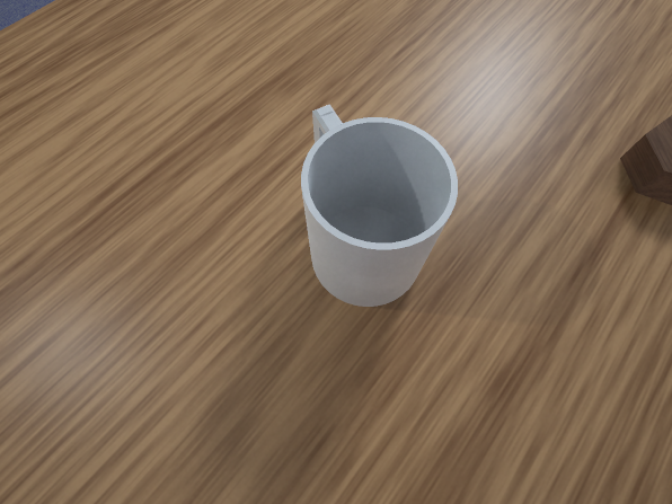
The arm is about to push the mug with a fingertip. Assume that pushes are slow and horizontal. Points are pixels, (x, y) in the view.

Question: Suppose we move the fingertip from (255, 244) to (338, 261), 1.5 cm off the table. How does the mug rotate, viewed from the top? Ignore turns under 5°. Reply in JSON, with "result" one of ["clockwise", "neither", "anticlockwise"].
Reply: {"result": "anticlockwise"}
